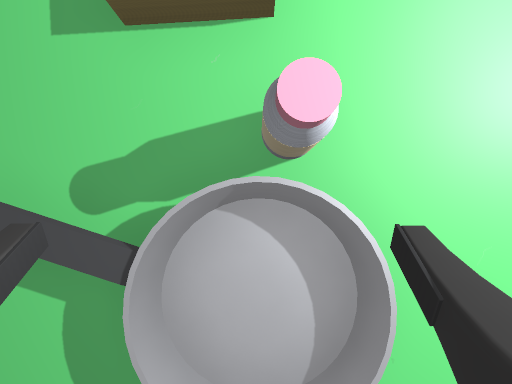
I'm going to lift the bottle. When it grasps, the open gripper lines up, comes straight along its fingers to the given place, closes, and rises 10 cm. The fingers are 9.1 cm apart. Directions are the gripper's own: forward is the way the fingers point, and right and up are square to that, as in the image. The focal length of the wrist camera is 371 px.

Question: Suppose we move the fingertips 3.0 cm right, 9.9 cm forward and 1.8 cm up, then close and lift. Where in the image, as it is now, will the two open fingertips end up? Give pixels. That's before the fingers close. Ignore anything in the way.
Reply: (202, 80) and (395, 81)

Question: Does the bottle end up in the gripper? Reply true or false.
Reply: true

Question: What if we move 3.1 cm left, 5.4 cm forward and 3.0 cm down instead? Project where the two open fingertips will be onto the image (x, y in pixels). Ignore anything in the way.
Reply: (55, 218) and (267, 219)

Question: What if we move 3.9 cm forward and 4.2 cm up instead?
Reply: (72, 41) and (376, 42)

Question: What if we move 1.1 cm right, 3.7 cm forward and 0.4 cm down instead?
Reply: (130, 182) and (387, 183)

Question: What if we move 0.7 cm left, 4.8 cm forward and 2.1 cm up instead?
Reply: (76, 102) and (338, 103)

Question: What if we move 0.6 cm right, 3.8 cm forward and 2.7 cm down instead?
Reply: (127, 234) and (363, 235)

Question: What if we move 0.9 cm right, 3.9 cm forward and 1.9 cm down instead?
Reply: (133, 213) and (373, 215)
